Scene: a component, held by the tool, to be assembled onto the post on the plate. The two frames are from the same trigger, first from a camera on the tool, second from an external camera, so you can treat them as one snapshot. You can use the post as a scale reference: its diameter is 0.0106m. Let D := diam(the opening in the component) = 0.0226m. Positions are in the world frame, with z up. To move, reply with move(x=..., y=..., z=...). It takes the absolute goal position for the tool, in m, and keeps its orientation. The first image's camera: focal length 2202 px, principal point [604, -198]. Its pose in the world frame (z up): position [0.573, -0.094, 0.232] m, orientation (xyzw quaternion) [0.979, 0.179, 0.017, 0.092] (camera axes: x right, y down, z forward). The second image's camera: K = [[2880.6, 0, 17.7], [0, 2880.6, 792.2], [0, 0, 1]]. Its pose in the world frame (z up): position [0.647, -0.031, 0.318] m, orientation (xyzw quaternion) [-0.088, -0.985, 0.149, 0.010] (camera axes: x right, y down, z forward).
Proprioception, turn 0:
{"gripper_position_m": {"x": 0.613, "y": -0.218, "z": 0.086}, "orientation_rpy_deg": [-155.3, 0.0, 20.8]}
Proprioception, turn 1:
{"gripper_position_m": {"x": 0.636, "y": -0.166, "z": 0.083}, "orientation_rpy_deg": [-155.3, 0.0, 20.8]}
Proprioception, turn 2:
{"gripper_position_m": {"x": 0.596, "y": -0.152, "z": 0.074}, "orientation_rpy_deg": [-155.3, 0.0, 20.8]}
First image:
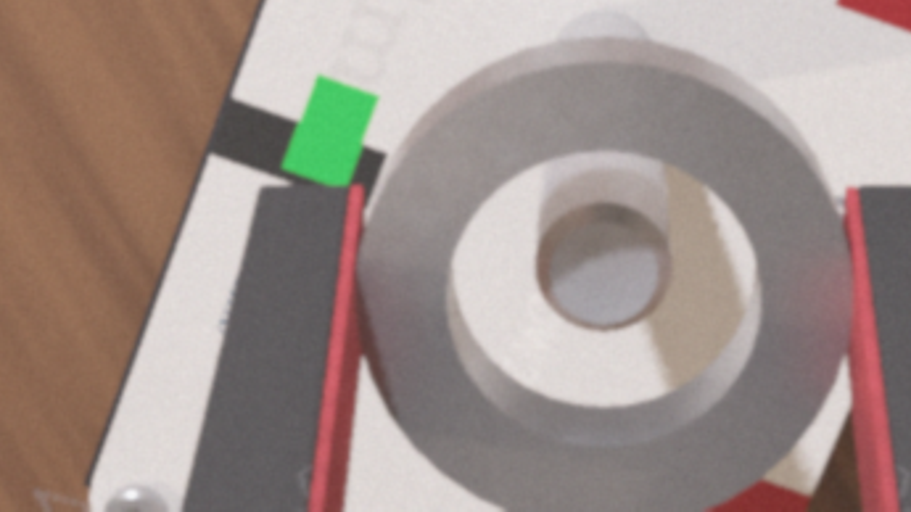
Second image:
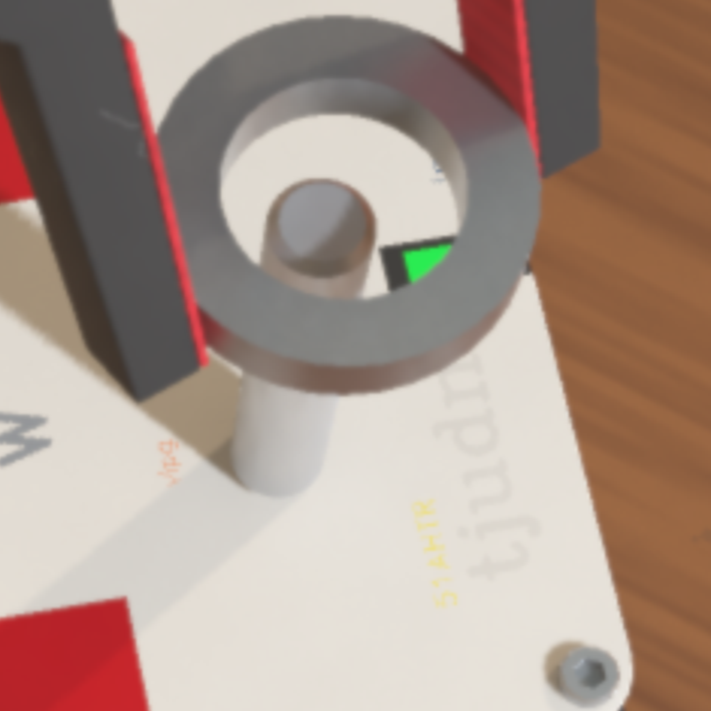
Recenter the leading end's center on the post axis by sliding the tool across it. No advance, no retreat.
move(x=0.597, y=-0.154, z=0.074)
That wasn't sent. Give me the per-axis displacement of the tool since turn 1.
{"x": -0.040, "y": 0.014, "z": -0.009}
